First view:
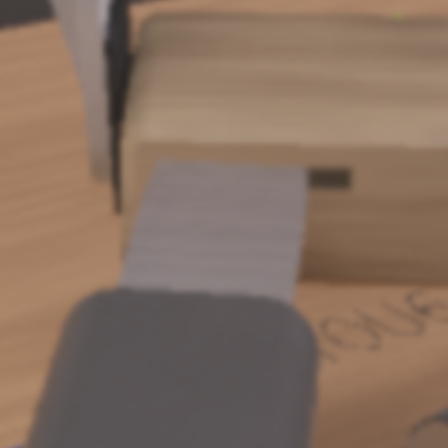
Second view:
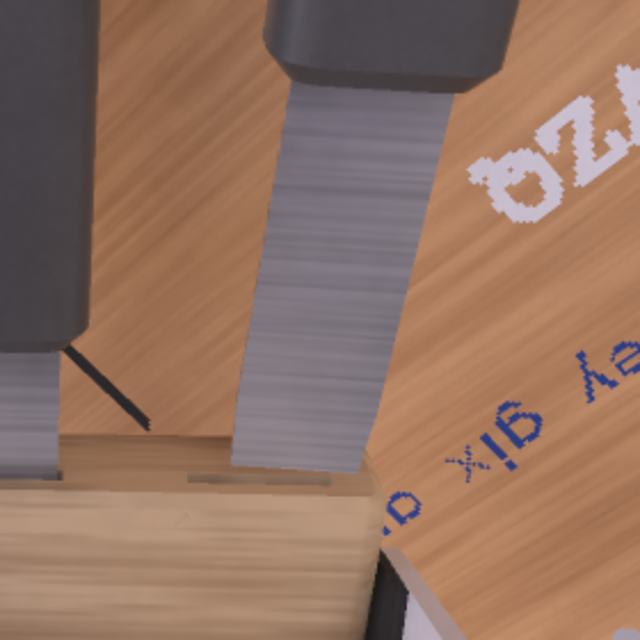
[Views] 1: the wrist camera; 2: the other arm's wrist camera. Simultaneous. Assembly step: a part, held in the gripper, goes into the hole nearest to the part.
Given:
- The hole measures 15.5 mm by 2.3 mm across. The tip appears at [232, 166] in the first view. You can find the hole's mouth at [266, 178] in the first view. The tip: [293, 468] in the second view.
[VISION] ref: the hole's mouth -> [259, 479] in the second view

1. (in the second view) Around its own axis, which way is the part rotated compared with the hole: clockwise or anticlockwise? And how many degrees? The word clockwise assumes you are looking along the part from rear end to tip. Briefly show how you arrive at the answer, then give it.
Across its tip, its midline runs from [230, 463] to [356, 472]
Matched to the hole, that would run from [230, 464] to [356, 472]
So it's rolled about 1° clockwise
=> 1 deg clockwise
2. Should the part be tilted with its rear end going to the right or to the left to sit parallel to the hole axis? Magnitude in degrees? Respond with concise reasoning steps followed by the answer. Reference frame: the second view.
Tip at [293, 468]
30 mm back along its center line: [350, 192]
If it were straight, that would be at [330, 184]
The difference has a component of 20.8 px to the right
At about 11.08 px/mm, that's 20.8 / 11.08 = 1.9 mm
Its rear end leans asin(1.9 / 30) = 4° that way, so its tip points to the left
=> 4 deg left
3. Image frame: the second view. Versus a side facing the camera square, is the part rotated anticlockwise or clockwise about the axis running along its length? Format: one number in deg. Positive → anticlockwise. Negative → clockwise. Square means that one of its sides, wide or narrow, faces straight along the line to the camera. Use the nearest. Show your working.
Across its tip, its midline runs from [230, 463] to [356, 472]
Square to the camera, that would run from [230, 456] to [357, 479]
So it's rolled about 12° anticlockwise
=> 12
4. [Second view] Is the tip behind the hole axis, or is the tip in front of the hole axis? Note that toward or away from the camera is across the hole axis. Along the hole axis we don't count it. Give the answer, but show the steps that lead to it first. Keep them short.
The second view: tip at [293, 468], hole at [259, 479]
The first view: tip at [232, 166], hole at [266, 178]
Let g be the gap along the axis, d the offset away from the second view's camera, and s the offset to the right in the second view
s ≈ 3.4 mm
In the second view it looks 1.5 mm out along the axis: 0.88 g + 0.47 d - 0.01 s = 1.5
In the first view it looks -1.0 mm out along the axis: 0.43 g + 0.89 d - 0.15 s = -1.0
Solving: g = 2.7 mm, d = -1.9 mm
=> in front
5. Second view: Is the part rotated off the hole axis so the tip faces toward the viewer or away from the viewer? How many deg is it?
3 deg away
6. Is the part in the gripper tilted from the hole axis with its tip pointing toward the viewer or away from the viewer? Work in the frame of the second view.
away
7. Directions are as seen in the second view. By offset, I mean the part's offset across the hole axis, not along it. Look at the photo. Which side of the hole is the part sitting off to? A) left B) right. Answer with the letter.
B
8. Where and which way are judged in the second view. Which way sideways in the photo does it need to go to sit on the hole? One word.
left
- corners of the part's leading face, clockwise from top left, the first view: [159, 159], [306, 167], [306, 172], [159, 165]
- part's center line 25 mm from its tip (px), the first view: [208, 278]
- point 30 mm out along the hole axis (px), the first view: [259, 337]
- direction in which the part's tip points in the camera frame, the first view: [0.13, -0.53, 0.84]
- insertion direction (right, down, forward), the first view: [0.08, -0.59, 0.81]
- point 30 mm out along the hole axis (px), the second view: [290, 205]
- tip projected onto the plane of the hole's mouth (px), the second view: [290, 490]
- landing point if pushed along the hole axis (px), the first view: [233, 153]
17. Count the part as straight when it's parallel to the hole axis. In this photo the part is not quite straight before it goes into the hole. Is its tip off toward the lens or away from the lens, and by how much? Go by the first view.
Away from the lens, 4°
